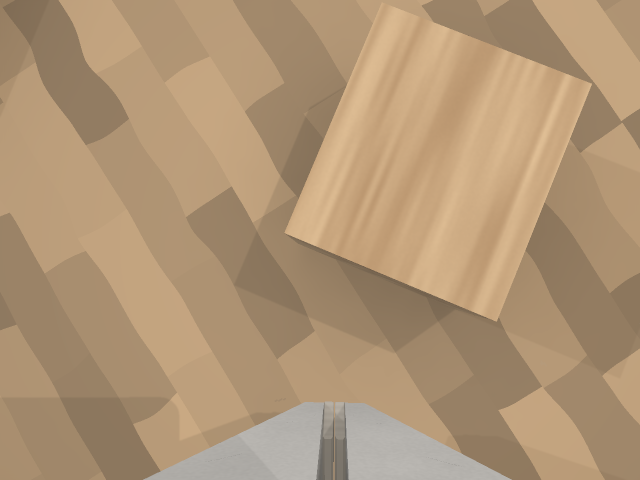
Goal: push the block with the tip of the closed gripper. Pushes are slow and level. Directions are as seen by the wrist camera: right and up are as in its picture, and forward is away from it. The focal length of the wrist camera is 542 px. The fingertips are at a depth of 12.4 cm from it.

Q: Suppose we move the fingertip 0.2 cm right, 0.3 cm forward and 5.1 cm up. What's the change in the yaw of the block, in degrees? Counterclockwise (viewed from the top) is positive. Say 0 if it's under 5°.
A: -17
